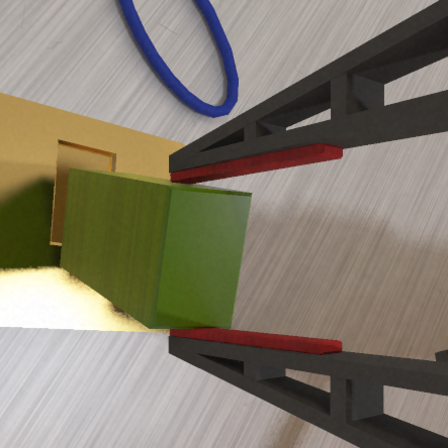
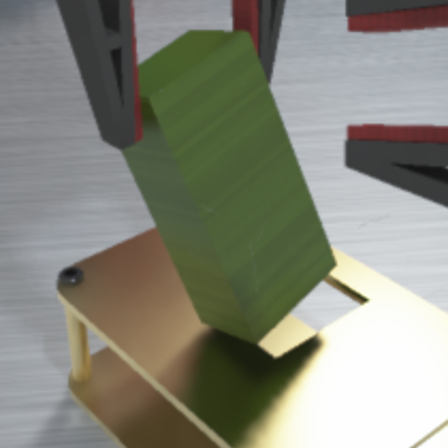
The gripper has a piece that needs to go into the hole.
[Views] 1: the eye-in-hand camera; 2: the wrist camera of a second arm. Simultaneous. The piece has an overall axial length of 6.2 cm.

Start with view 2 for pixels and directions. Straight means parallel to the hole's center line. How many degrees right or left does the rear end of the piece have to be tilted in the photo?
19° right.
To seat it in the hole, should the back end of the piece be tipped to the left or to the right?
right
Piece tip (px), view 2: (270, 296)
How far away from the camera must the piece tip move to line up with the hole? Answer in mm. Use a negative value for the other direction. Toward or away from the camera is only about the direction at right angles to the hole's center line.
+4.8
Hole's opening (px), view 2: (293, 305)
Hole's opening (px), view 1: (84, 197)
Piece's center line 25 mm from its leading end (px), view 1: (128, 232)
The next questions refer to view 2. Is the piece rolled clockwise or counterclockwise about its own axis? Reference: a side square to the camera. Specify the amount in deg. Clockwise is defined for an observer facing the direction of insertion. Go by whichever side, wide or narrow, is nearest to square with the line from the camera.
33 degrees counterclockwise
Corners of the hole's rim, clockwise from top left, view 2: (219, 311), (308, 263), (366, 300), (276, 353)
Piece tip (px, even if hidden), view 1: (94, 219)
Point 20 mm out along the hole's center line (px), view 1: (125, 189)
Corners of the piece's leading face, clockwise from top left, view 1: (70, 170), (127, 175), (117, 265), (61, 263)
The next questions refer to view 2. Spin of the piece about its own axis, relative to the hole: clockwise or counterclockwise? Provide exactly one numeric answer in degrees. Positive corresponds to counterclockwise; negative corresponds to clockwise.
+5
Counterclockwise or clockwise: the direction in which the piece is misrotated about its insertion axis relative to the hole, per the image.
counterclockwise
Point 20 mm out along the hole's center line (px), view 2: (293, 235)
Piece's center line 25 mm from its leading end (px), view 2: (233, 208)
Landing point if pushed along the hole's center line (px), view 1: (82, 220)
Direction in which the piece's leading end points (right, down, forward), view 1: [-0.33, -0.21, 0.92]
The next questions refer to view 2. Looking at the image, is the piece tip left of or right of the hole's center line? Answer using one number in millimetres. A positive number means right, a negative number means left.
-5.4
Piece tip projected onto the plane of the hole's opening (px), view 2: (270, 318)
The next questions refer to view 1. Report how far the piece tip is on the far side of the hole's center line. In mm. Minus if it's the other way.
-2.0
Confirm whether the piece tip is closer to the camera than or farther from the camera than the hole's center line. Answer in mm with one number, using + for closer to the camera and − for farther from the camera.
+2.0
